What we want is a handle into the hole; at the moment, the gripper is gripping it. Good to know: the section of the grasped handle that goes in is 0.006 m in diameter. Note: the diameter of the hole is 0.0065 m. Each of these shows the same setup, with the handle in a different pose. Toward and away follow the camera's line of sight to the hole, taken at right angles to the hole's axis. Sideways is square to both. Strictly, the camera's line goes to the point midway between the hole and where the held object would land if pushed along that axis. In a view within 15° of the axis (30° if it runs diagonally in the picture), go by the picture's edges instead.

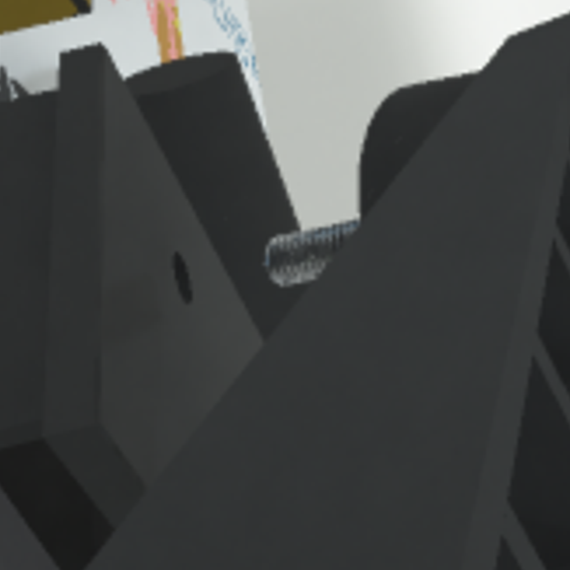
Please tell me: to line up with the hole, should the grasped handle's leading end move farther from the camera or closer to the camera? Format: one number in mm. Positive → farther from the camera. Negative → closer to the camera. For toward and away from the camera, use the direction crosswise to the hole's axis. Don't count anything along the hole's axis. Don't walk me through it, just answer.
-2.5

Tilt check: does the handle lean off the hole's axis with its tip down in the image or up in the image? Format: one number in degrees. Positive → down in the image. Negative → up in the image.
-1

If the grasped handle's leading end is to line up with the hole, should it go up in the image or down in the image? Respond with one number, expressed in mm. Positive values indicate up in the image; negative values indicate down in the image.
0.8

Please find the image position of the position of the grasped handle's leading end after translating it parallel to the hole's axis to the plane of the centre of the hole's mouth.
(189, 283)

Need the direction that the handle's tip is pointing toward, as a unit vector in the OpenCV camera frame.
[-0.89, 0.21, 0.41]

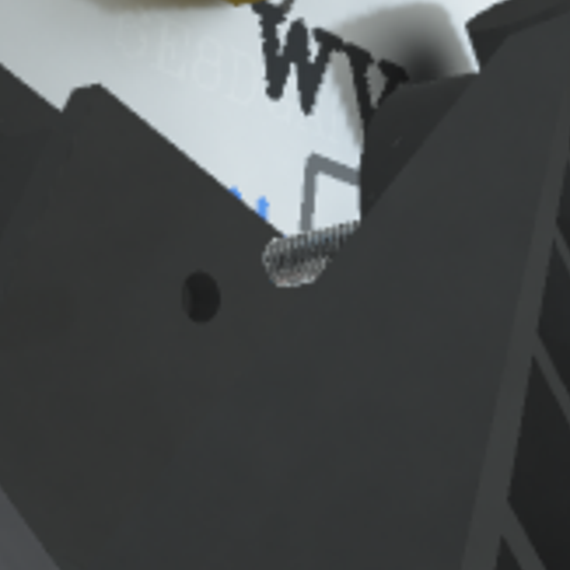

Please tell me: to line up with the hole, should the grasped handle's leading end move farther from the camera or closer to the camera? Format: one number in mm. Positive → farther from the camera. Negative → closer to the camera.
1.2

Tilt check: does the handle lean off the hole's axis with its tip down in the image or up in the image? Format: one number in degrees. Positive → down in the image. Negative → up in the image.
4

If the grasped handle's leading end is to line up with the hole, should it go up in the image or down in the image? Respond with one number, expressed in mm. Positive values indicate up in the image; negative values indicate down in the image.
-2.8

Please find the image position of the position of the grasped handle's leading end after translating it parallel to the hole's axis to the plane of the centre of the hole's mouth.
(191, 275)

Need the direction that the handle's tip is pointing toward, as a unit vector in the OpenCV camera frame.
[-0.89, 0.22, 0.40]

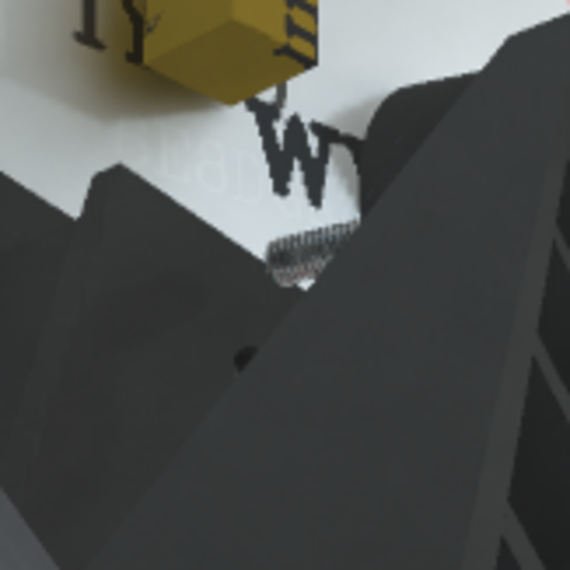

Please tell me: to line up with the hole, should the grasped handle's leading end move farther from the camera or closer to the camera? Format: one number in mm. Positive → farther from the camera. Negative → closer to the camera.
-3.4

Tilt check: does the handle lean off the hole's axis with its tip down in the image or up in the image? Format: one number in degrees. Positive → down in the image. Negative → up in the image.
-8

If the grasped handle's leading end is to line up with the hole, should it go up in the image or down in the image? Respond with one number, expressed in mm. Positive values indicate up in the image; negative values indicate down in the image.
-11.2

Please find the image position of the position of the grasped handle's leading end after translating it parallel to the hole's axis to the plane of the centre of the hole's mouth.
(239, 277)

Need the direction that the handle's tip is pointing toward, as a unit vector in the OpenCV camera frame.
[-0.89, 0.21, 0.41]

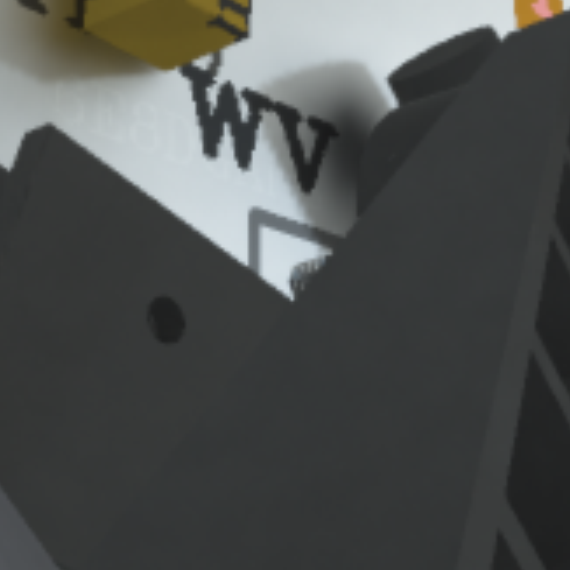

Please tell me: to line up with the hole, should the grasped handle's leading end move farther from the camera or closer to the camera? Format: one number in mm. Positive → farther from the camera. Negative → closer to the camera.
2.7

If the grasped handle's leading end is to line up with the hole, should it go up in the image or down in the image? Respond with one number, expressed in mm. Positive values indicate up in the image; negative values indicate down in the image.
1.3

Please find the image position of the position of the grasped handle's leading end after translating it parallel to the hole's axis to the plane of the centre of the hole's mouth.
(154, 334)

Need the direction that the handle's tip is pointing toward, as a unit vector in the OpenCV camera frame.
[-0.83, 0.29, 0.48]

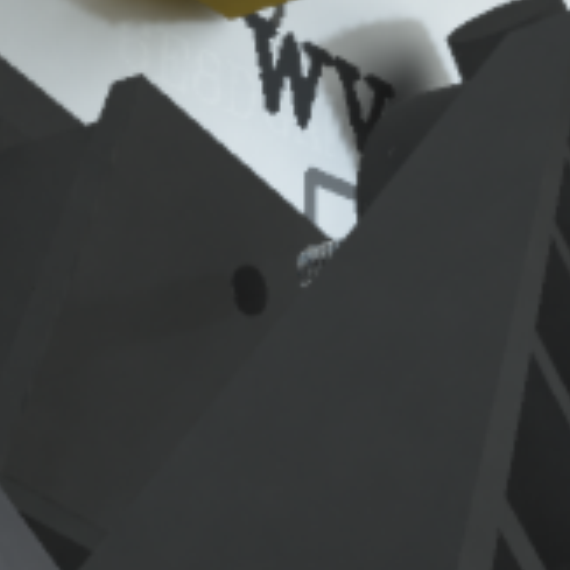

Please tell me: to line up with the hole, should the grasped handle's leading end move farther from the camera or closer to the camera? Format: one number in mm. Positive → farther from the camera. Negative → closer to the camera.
-4.5

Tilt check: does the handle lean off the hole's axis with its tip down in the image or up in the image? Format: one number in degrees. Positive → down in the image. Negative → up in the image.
2

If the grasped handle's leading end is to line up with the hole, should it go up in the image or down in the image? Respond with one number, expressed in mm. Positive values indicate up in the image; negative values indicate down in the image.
-0.5

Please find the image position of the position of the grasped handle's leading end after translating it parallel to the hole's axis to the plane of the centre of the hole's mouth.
(272, 280)

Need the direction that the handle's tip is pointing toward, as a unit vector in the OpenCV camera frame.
[-0.81, 0.25, 0.53]

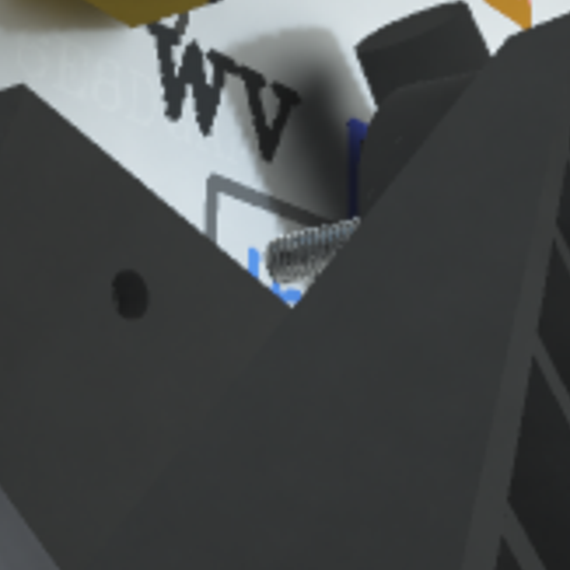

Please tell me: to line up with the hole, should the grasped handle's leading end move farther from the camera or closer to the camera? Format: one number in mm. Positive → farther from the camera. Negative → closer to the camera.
0.0

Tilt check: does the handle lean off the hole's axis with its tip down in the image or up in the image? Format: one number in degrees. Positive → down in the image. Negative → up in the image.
0

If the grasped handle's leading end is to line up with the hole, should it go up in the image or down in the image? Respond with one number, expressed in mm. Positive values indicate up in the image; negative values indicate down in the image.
0.0

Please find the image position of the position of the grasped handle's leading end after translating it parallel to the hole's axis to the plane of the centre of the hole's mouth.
(130, 294)

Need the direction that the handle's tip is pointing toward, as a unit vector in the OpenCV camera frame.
[-0.89, 0.21, 0.41]

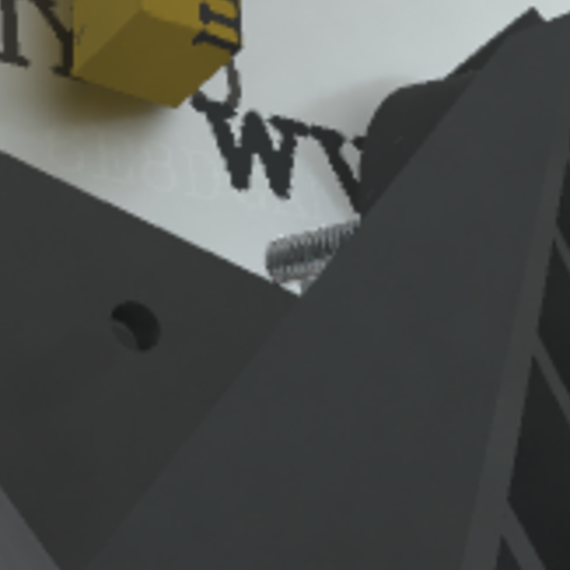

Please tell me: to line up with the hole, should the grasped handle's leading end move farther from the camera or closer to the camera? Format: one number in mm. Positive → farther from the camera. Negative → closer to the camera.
-11.2

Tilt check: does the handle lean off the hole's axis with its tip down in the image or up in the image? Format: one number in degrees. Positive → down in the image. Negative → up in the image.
-20

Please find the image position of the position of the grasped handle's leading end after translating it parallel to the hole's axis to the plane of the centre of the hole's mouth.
(216, 309)

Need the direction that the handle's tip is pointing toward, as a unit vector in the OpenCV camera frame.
[-0.89, 0.21, 0.41]
